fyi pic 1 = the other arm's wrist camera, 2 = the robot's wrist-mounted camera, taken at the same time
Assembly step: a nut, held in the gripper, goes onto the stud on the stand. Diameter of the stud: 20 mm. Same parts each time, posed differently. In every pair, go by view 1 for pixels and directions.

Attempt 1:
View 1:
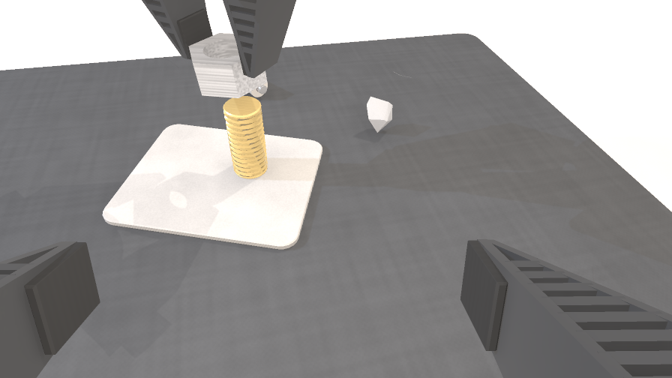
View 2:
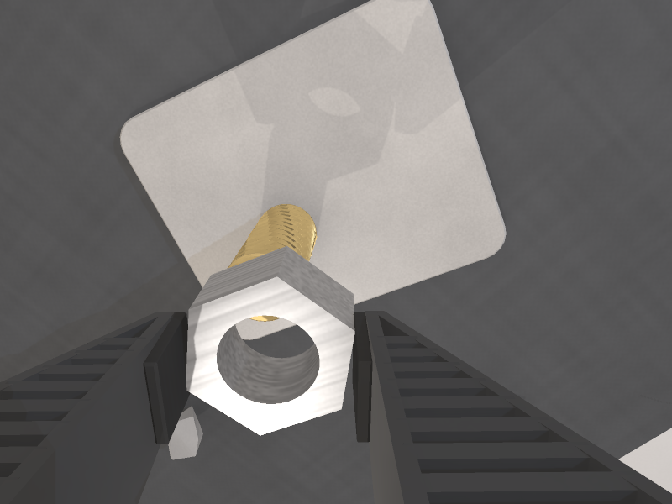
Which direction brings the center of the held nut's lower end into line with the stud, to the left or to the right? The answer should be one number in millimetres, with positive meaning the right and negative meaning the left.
3.0
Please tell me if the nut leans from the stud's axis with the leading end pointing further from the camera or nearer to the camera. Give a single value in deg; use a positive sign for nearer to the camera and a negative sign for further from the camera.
1.0
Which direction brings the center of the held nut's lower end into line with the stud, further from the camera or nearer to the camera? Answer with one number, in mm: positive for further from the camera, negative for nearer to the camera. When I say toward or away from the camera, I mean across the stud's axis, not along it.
-6.2
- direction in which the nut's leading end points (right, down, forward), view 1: [0.03, 0.72, 0.70]

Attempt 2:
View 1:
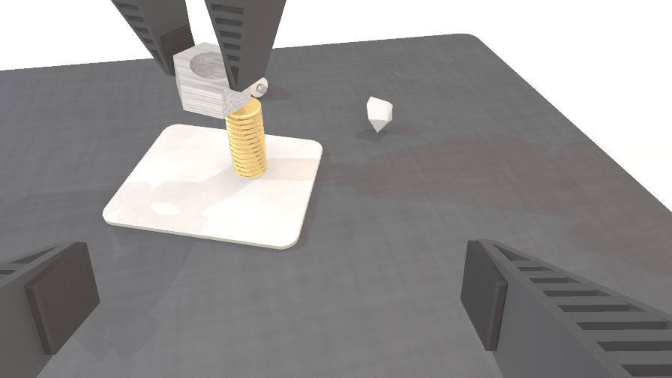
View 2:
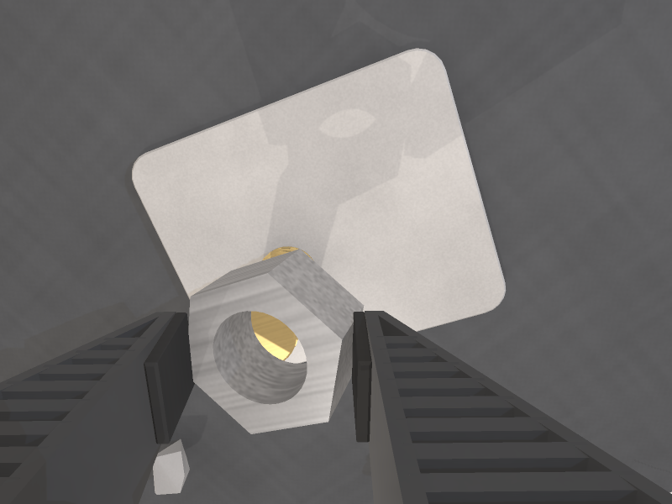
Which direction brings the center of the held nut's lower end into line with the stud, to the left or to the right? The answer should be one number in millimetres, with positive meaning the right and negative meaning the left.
12.7
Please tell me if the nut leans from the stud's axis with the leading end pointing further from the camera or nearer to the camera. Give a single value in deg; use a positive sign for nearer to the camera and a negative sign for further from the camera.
-9.8
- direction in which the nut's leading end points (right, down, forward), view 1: [-0.19, 0.60, 0.77]

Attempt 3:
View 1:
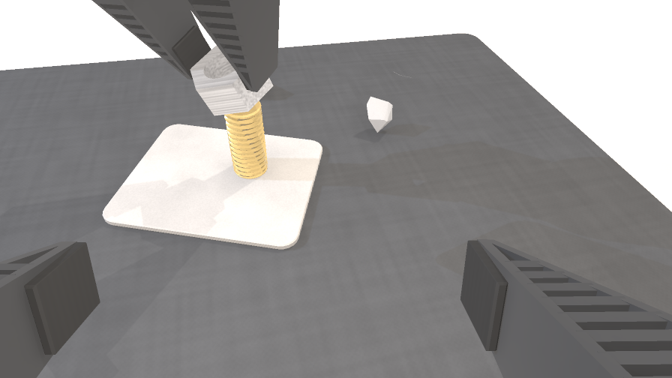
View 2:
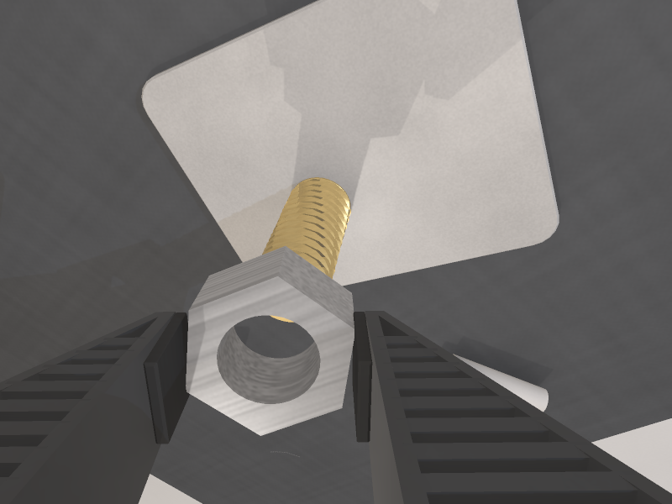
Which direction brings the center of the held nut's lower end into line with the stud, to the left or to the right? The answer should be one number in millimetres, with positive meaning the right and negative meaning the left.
0.0
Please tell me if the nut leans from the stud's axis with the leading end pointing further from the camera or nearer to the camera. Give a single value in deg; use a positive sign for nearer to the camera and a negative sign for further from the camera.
-4.9
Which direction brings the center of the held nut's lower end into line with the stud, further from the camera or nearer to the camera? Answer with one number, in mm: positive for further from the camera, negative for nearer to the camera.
0.0
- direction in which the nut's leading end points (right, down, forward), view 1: [0.27, 0.57, 0.78]

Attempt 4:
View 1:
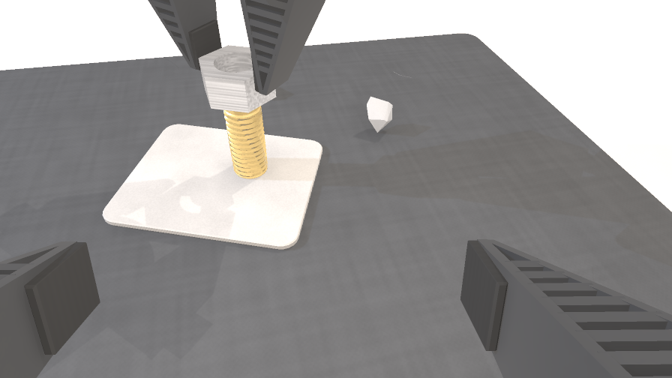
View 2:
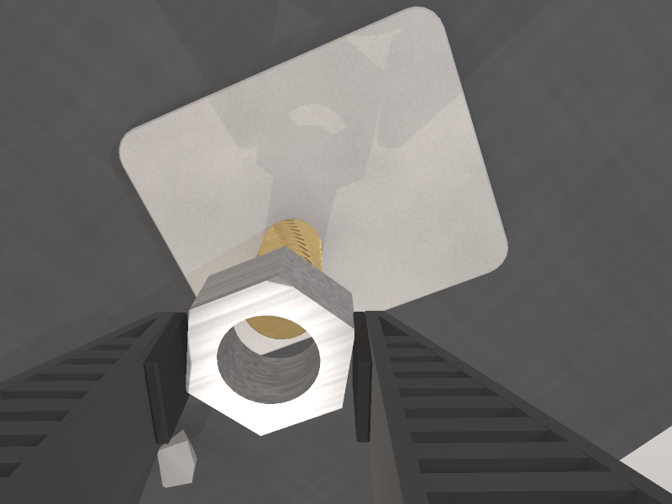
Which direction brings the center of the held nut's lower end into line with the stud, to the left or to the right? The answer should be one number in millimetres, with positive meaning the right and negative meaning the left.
0.0
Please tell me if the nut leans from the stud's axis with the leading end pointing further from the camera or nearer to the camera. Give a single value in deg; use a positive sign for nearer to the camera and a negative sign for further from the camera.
0.0
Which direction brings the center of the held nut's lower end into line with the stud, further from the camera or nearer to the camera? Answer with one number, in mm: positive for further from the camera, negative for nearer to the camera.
0.0
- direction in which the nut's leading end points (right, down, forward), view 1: [-0.03, 0.71, 0.70]
